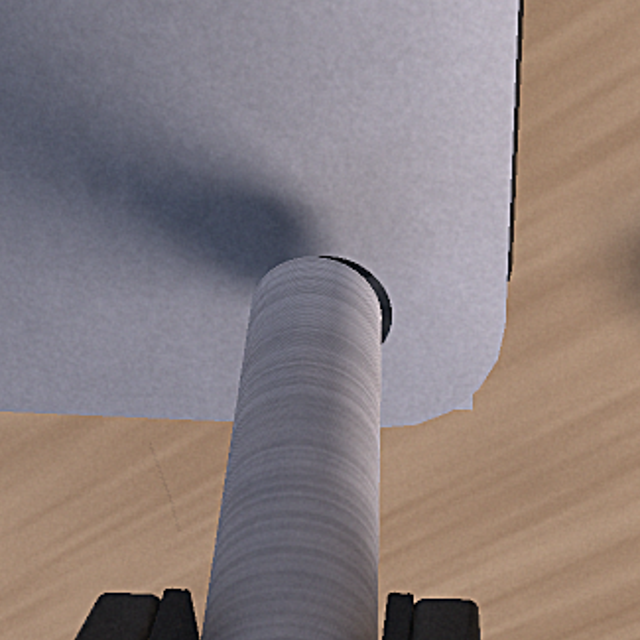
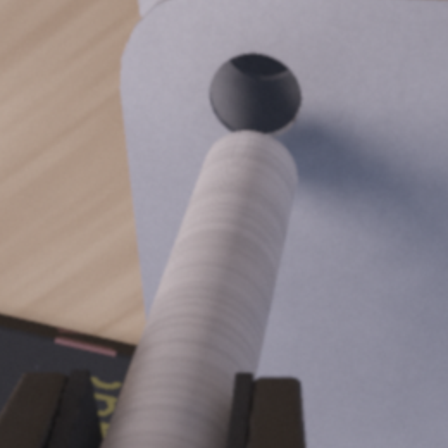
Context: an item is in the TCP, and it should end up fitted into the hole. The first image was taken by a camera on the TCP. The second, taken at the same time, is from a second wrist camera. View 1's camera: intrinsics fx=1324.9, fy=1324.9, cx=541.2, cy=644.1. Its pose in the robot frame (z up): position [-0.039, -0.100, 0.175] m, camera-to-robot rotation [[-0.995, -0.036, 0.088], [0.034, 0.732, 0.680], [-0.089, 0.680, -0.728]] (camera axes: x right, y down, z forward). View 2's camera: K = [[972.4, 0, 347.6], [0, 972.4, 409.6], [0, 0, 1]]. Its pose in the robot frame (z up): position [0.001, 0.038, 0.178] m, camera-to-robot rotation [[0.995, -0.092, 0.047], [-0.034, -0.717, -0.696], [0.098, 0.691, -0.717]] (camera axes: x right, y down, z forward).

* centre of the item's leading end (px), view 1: (316,316)
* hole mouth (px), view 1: (332,311)
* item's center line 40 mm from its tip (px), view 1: (296,570)
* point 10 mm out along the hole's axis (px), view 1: (321,359)
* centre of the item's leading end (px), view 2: (251,174)
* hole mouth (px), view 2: (255,98)
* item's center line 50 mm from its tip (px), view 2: (180,419)
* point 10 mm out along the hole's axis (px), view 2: (251,131)
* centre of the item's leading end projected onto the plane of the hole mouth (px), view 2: (256,135)
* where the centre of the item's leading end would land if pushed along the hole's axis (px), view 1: (329,263)

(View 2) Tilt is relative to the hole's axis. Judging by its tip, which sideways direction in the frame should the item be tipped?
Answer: Left

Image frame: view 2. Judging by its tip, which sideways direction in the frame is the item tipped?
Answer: Right

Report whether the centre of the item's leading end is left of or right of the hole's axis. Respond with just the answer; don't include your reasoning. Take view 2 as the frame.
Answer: right

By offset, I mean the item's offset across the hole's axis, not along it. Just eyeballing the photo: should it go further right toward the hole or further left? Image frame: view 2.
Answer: It should go further left.

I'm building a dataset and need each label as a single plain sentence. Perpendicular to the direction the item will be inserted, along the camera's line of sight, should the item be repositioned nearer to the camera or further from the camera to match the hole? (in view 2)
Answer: It should be repositioned nearer to the camera.
